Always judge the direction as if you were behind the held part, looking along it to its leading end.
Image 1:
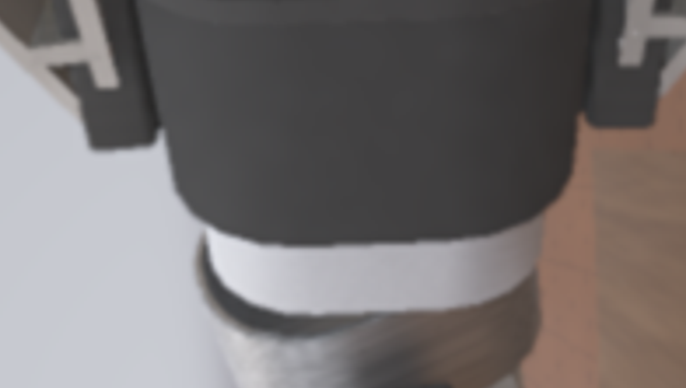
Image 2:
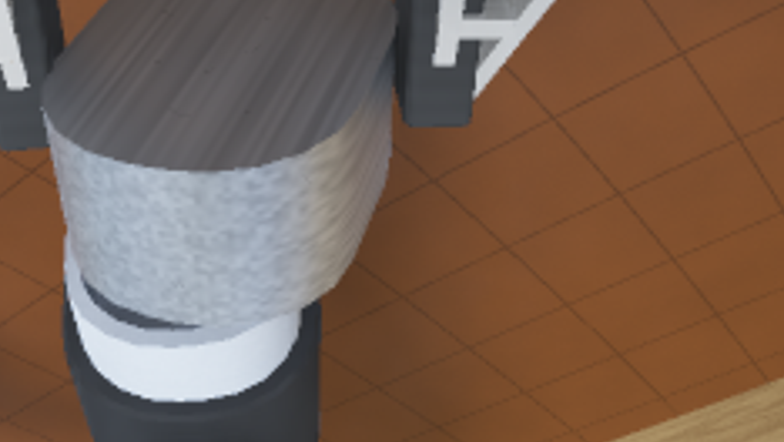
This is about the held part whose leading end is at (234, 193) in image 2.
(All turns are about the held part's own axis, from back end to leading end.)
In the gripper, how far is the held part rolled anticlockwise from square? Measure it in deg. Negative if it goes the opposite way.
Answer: -22
